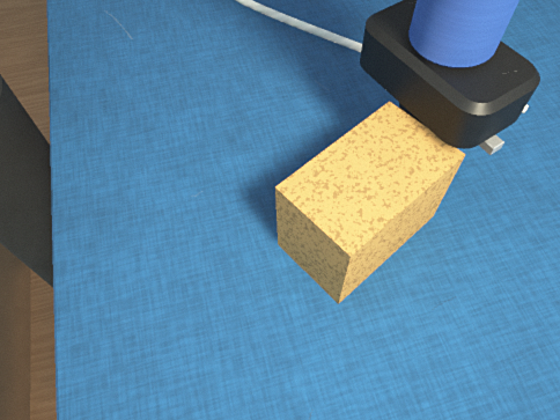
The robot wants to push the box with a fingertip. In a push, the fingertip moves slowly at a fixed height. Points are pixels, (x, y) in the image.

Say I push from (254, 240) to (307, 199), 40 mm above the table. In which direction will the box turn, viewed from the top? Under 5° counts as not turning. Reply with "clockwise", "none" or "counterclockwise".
clockwise
